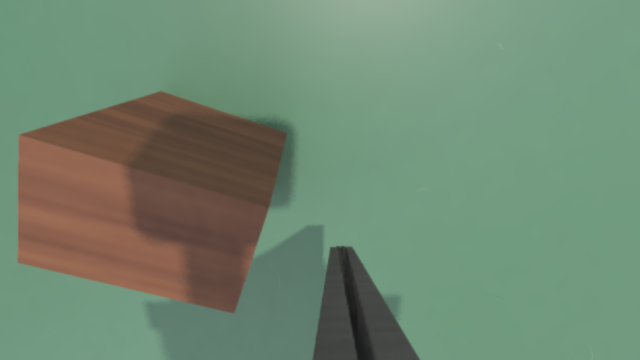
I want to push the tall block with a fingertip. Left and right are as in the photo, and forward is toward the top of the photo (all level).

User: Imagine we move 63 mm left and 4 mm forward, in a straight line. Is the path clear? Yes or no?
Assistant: No

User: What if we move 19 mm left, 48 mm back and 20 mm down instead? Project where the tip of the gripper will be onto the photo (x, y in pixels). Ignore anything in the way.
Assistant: (293, 321)

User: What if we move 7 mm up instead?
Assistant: (342, 274)

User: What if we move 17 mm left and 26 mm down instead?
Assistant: (294, 224)

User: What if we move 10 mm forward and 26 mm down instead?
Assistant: (335, 201)
